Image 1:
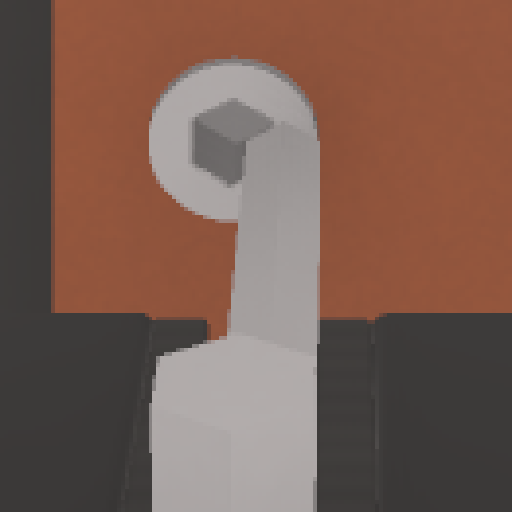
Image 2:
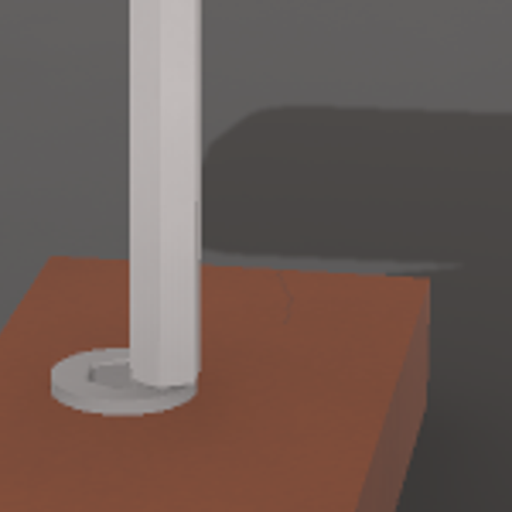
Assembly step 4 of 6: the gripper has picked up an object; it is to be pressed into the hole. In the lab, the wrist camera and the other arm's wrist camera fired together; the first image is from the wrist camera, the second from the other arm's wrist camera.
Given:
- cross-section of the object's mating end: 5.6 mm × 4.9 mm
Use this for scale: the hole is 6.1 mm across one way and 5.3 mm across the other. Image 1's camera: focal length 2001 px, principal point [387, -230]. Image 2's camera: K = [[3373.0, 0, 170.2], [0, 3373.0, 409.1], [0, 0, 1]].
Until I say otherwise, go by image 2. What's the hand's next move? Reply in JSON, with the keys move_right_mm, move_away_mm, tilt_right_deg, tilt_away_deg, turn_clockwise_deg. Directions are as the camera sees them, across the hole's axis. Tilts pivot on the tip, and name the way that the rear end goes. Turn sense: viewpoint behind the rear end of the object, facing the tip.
{"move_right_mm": -3.2, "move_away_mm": 1.5, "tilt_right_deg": 0, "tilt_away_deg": 0, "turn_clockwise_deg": 1}
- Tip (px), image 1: [283, 158]
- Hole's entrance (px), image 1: [232, 143]
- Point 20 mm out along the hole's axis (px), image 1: [214, 294]
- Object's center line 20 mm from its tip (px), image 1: [275, 309]
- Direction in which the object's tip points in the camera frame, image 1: [-0.03, -0.24, 0.97]
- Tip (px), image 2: [165, 378]
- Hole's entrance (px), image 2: [123, 373]
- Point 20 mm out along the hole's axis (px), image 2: [122, 121]
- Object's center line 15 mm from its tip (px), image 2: [165, 189]
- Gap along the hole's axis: 0.0002 m
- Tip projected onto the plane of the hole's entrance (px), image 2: [165, 380]
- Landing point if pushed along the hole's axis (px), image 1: [283, 157]
